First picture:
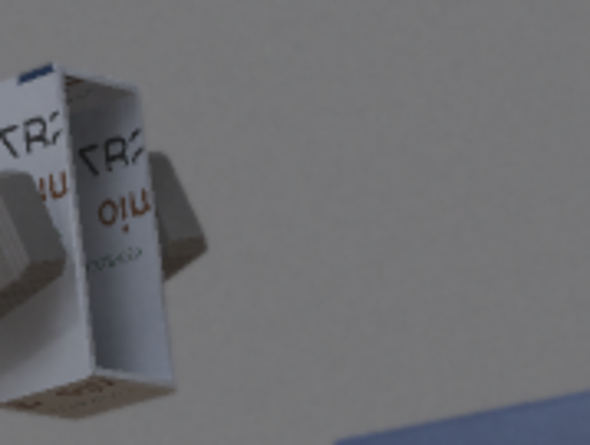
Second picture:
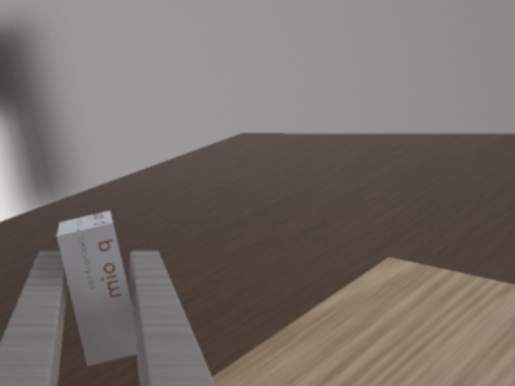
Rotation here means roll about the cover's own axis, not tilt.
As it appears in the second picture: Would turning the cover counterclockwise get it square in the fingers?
no

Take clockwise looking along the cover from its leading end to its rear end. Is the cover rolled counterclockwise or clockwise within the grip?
clockwise

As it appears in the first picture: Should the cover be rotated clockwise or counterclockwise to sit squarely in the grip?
counterclockwise
